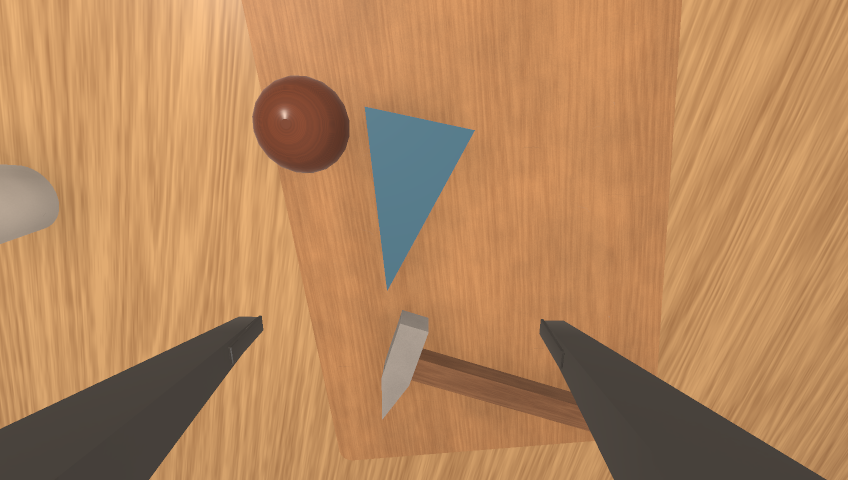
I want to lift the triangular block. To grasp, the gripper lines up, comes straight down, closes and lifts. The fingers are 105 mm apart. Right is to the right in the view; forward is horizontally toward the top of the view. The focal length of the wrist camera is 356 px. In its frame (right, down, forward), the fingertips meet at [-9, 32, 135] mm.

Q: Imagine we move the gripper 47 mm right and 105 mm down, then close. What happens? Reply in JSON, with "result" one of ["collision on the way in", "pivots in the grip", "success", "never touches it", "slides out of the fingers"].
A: {"result": "collision on the way in"}

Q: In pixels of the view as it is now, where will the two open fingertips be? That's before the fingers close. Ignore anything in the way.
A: [404, 246] and [563, 248]
